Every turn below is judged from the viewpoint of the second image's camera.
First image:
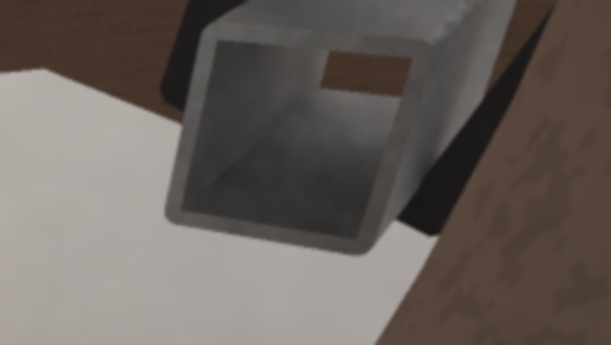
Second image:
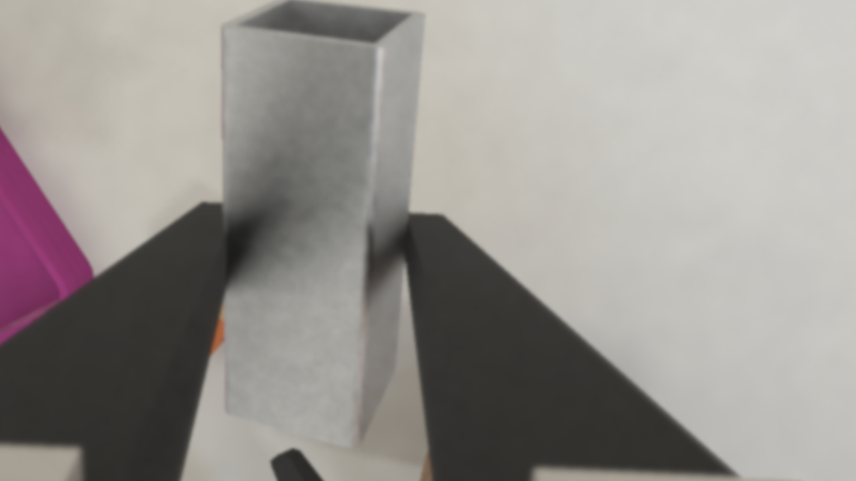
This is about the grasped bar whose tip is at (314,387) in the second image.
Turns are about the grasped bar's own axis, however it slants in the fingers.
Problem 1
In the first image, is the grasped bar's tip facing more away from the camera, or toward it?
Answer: toward

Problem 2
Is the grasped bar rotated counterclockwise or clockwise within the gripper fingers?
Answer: clockwise

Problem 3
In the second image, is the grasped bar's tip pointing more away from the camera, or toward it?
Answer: away

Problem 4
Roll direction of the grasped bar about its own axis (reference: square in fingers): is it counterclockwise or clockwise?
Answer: clockwise
